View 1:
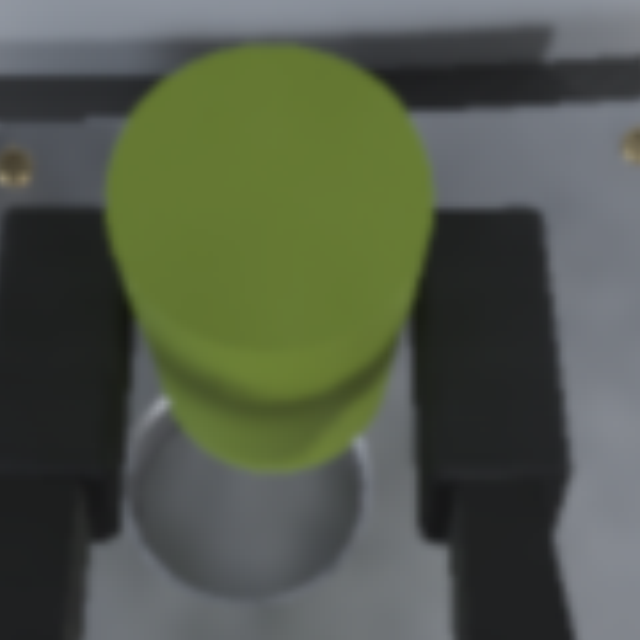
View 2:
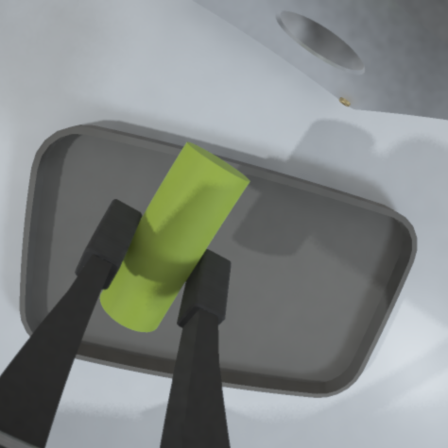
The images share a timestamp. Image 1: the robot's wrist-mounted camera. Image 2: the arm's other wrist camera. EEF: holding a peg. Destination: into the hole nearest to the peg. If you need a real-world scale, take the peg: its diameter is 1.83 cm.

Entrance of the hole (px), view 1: (245, 486)
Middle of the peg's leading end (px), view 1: (275, 362)
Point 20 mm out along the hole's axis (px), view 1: (241, 457)
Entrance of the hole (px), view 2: (319, 43)
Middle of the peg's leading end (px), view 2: (218, 161)
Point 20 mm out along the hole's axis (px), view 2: (271, 111)
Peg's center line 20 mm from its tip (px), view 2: (176, 228)
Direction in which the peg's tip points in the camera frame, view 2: [0.56, -0.80, -0.21]
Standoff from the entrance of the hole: 37.0 mm
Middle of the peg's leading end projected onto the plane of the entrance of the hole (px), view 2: (303, 38)
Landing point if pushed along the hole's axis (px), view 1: (277, 435)
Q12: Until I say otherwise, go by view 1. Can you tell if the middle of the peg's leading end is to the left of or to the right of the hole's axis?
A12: Right
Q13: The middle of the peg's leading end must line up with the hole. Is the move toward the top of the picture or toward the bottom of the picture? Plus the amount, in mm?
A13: Down, 5.3 mm
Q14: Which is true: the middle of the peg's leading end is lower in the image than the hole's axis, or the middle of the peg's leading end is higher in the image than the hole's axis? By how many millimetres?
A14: Higher, 5.3 mm
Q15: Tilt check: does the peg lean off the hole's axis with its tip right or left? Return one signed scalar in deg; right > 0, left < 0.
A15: 0
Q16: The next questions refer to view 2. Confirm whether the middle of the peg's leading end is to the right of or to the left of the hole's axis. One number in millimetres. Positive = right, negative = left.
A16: -3.9
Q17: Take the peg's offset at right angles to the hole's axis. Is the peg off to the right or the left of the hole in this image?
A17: The left
